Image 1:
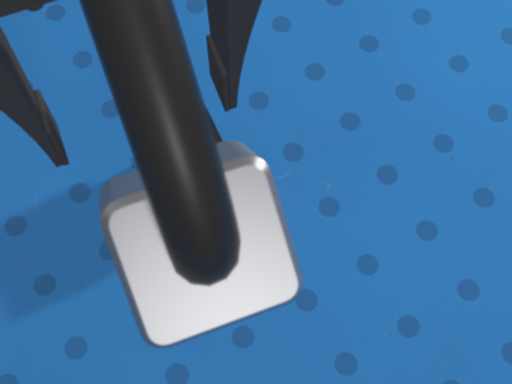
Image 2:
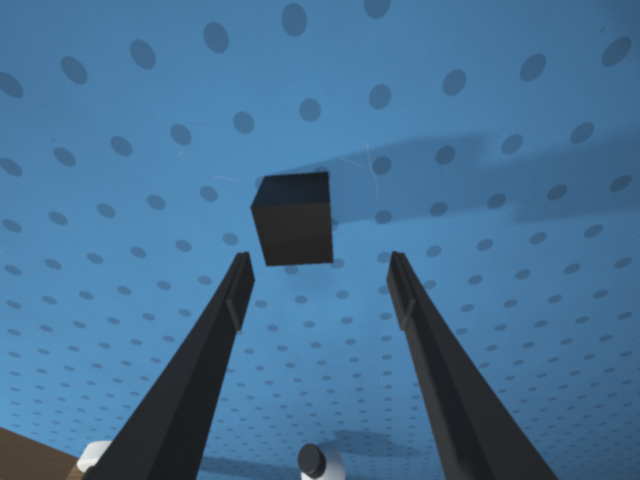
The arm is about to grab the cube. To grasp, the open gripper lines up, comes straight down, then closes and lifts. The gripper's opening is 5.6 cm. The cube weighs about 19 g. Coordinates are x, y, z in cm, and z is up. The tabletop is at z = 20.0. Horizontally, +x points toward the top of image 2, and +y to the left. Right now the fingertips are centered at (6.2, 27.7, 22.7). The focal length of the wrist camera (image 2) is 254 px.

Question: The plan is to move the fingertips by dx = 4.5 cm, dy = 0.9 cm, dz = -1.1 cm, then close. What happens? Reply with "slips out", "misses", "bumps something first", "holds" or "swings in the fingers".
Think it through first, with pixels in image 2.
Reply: Open fingertips: (211, 146) and (375, 146)
Their height above the table: 1.6 cm
Way in: clear.
Between the pads: nothing. They close 0.7 cm to the side of it.
Answer: misses

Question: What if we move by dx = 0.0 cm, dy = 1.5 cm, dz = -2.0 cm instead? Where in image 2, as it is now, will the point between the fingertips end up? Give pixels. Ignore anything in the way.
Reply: (288, 237)

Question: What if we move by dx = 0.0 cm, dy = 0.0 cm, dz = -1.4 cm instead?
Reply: (320, 244)
